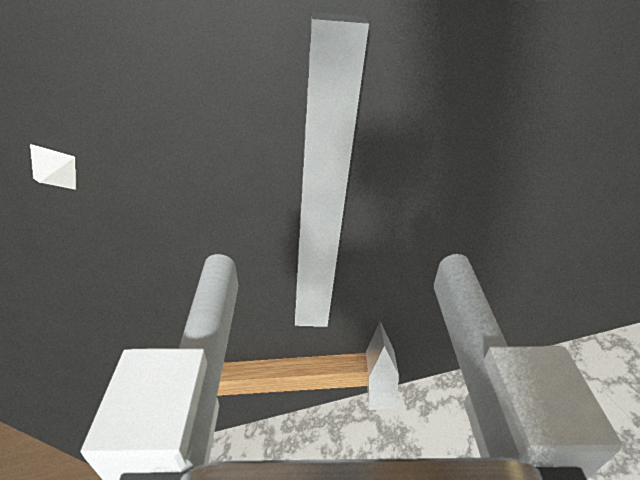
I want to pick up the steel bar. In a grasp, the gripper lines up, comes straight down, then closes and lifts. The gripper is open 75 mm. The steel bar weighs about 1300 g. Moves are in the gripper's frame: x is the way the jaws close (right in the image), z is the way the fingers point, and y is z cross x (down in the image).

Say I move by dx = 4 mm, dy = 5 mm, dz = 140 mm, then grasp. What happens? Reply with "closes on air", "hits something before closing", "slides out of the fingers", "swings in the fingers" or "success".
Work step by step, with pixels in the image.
Open fingertips: [274, 128] and [388, 129]
Their height above the table: 12 mm
Way in: clear.
The fingers overlap it by 8 mm from their tips.
Width at the pads: 31 mm
Once gripped, the pads press on it head-on.
Weight: about 1300 g
Center of mass: [321, 207], 65 mm horizontally from the middle of where it's gripped
That's more twist than the pads can resist.
Answer: swings in the fingers
